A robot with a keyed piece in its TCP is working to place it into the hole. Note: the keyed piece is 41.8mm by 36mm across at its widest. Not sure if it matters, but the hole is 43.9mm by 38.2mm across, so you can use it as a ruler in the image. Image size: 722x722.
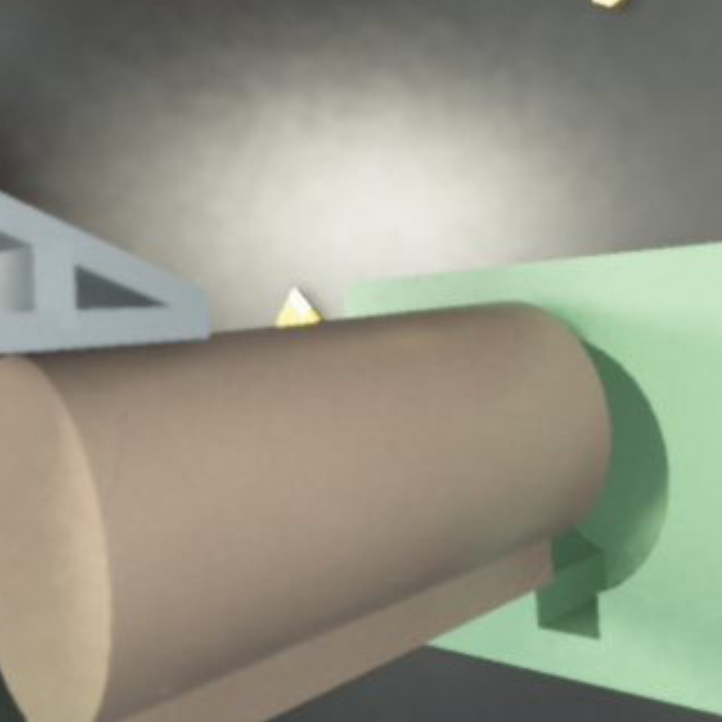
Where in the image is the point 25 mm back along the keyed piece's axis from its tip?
[381, 454]
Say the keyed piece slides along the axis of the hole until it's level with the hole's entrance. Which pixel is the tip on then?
[523, 417]
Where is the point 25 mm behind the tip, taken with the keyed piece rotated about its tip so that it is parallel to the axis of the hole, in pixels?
[390, 447]
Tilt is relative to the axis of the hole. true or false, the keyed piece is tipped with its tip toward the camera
true
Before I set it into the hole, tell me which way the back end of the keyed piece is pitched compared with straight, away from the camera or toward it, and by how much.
Away from the camera by 5°
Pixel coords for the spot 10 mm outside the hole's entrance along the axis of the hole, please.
[513, 477]
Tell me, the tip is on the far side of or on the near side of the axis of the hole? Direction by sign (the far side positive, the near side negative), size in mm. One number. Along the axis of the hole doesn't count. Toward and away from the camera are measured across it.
4
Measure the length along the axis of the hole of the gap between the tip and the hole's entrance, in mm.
2
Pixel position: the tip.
[516, 419]
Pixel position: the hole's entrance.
[557, 463]
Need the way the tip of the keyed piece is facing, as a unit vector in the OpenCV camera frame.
[0.64, -0.05, 0.76]
